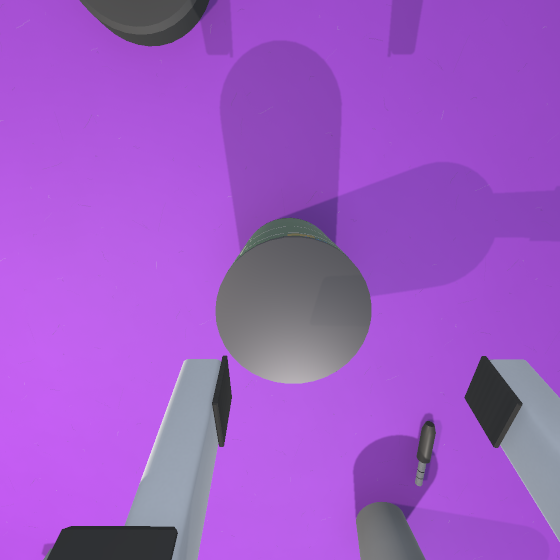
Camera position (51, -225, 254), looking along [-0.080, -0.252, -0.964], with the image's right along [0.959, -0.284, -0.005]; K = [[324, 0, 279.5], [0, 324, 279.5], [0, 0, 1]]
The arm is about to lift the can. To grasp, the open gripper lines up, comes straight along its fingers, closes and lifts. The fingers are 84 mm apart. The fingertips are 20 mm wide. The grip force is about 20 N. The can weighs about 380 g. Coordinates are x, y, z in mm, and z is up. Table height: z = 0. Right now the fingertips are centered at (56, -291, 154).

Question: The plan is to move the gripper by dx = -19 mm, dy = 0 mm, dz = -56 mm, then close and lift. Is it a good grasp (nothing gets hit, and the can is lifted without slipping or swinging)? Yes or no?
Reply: Yes
